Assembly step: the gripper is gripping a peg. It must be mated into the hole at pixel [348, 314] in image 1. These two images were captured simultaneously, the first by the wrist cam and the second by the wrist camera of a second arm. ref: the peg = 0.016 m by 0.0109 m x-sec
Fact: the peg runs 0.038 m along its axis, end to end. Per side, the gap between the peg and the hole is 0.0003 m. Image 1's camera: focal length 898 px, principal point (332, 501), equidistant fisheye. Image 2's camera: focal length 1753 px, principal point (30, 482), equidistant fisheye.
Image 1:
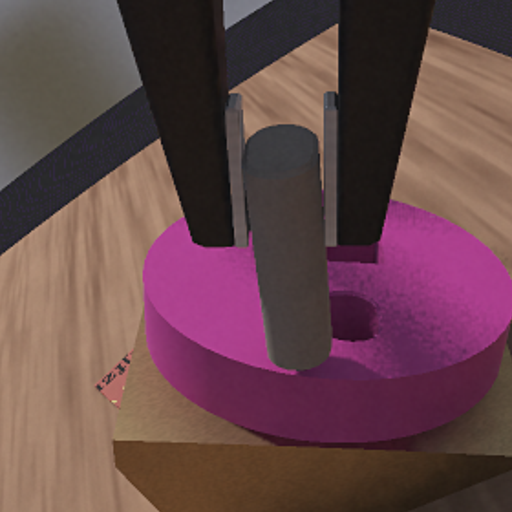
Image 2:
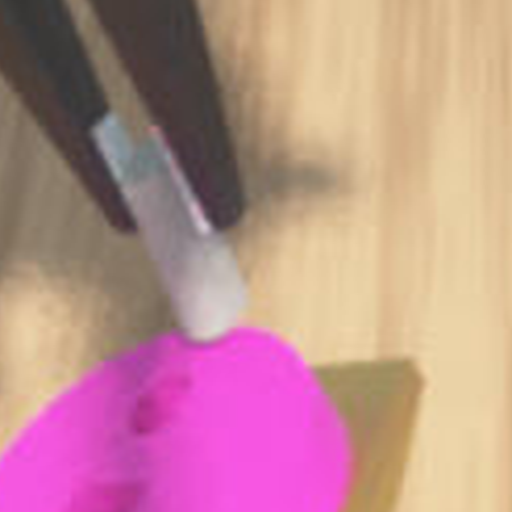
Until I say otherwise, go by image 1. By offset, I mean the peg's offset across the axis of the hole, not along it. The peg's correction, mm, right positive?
8 mm
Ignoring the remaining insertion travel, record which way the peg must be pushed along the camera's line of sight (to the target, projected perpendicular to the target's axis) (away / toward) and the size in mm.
Away, 18 mm
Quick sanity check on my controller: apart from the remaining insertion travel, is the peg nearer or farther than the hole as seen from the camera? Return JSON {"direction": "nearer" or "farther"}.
{"direction": "nearer"}
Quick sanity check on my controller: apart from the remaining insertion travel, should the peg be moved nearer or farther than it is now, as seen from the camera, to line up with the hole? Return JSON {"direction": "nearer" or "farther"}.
{"direction": "farther"}
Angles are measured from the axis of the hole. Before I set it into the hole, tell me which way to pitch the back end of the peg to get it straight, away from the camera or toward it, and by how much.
Away from the camera by 7°
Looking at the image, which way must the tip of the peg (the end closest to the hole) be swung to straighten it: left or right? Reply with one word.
left
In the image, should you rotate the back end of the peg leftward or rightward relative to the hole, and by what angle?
Rightward, 7°
